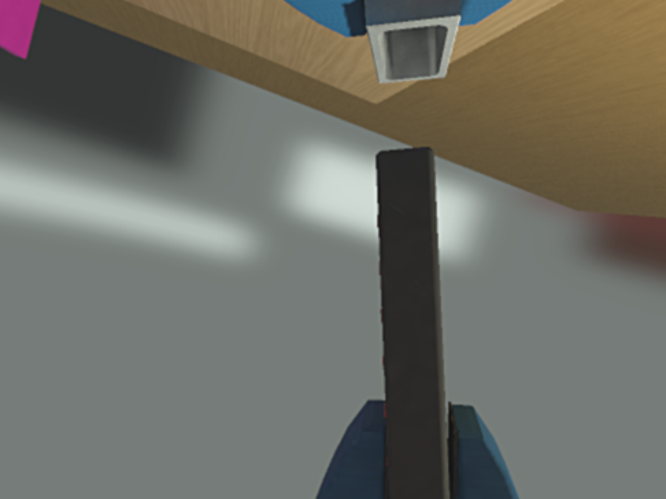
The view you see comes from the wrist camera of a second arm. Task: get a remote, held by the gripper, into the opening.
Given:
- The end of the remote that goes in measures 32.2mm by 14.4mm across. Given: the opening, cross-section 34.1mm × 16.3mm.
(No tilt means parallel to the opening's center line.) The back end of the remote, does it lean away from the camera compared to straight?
No
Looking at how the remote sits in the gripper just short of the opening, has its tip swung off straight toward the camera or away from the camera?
Its tip has swung 5° away from the camera.
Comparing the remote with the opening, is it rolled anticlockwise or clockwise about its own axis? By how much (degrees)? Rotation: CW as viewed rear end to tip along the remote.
Anticlockwise, 4°
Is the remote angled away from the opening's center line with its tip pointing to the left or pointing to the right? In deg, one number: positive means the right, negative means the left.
0
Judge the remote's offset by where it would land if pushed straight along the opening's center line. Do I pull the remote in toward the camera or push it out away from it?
Pull it in toward the camera, 2.8 mm.
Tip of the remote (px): (408, 161)
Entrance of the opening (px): (412, 56)
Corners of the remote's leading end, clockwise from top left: (378, 150), (429, 146), (432, 170), (392, 173)
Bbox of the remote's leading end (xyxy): [378, 146, 432, 173]
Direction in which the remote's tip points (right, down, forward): [-0.04, -1.00, 0.03]
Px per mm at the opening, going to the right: 3.8
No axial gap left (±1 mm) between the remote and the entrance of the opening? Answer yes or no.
No
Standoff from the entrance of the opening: 27.3 mm
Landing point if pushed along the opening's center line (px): (403, 61)
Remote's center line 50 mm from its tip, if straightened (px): (417, 338)
